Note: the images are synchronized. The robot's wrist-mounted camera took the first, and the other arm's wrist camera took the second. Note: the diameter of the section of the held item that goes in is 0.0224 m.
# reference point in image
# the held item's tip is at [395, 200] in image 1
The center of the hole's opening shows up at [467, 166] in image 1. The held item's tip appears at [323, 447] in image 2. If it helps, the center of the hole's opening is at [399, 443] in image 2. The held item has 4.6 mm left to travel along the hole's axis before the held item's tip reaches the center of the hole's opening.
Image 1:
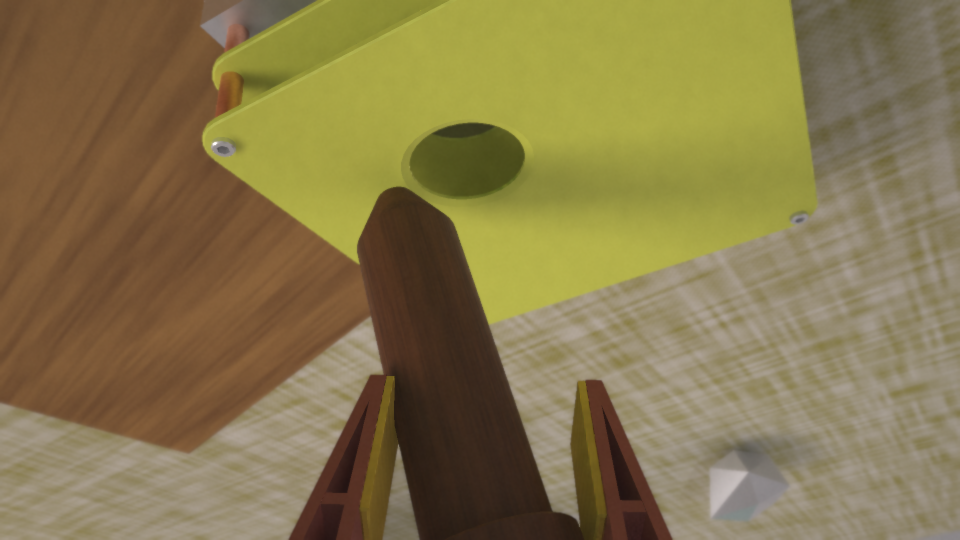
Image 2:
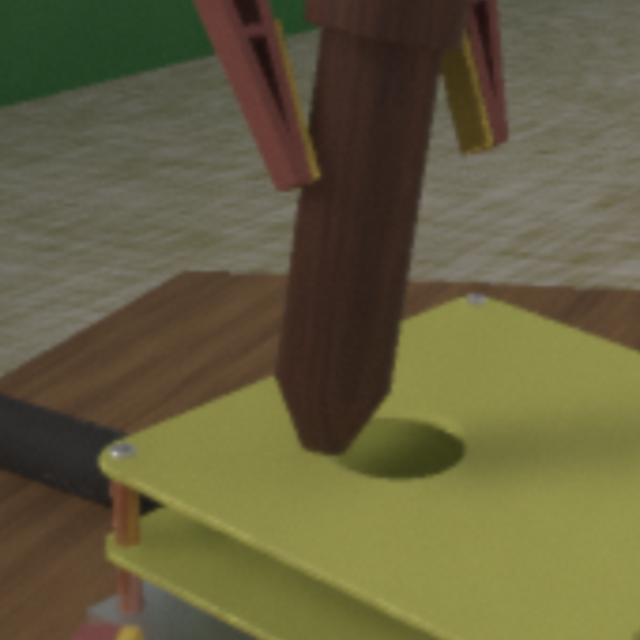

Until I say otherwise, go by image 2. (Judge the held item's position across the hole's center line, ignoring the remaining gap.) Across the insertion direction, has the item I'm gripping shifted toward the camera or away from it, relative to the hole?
It has shifted toward the camera.
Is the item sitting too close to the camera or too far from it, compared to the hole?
Too close
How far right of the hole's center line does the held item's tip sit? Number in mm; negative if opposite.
-14.8
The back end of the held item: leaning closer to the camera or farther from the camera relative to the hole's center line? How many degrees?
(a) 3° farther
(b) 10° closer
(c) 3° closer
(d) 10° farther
d
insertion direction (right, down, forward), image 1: [-0.10, -0.85, 0.52]
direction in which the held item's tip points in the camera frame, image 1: [-0.27, -0.76, 0.59]
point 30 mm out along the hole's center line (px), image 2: [402, 309]
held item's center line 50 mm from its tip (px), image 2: [359, 199]
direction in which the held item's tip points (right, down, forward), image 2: [-0.19, 0.95, 0.24]
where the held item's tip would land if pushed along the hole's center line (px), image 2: [323, 467]
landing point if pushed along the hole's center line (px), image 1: [394, 185]
